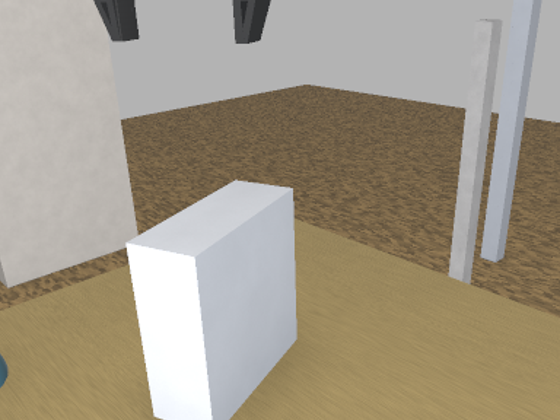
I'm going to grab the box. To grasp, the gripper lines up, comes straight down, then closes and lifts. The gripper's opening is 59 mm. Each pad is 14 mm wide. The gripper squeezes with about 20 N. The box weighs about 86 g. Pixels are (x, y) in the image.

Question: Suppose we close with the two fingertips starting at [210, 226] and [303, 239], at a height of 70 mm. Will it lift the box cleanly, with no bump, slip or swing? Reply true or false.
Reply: true
